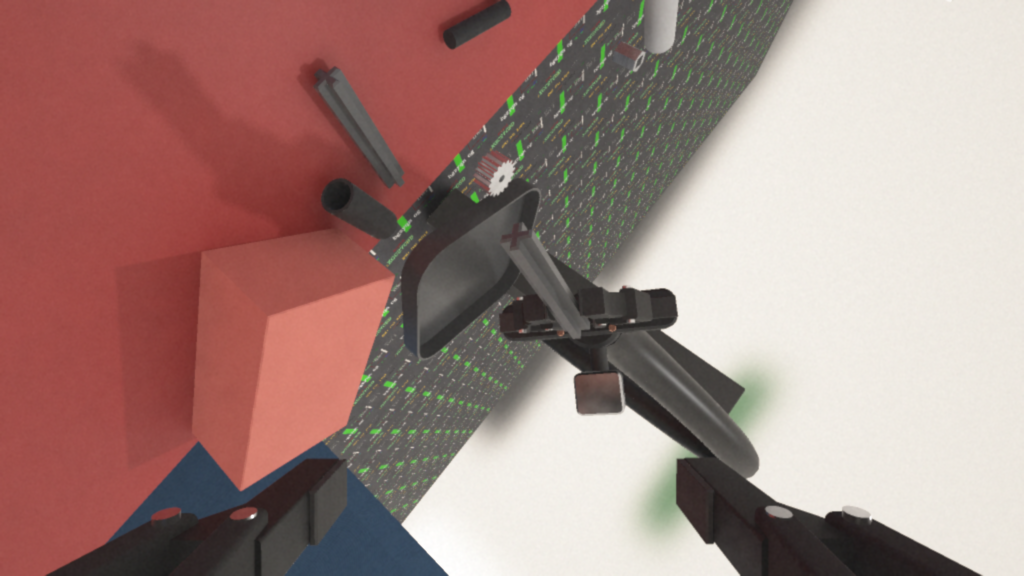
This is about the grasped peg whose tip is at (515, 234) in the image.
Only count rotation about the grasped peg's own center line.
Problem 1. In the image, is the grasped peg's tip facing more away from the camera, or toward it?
Toward
